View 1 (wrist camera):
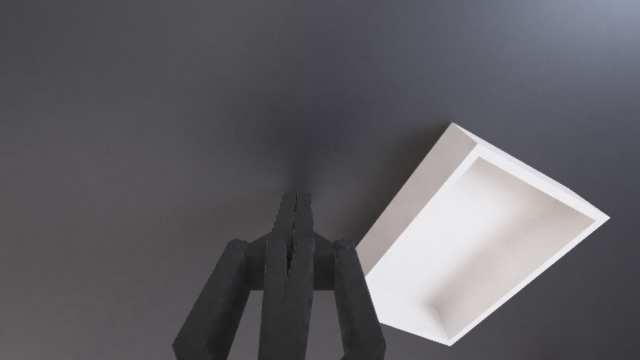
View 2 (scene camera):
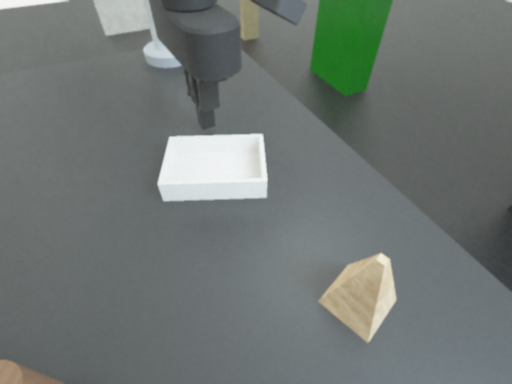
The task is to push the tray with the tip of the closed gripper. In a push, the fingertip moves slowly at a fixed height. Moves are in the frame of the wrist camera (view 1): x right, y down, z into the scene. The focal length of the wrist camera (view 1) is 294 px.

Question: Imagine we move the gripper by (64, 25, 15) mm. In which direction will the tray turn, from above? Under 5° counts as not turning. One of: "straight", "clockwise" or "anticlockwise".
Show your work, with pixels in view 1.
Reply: The push goes from (297, 208) to (413, 250).
In view 1, it goes mostly right.
The center of mass is at (447, 244).
The push's line passes below the center of mass.
Pushing right, below the center of mass, turns it counterclockwise.
Answer: anticlockwise

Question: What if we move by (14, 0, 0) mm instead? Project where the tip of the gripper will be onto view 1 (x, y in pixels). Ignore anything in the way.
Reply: (325, 208)
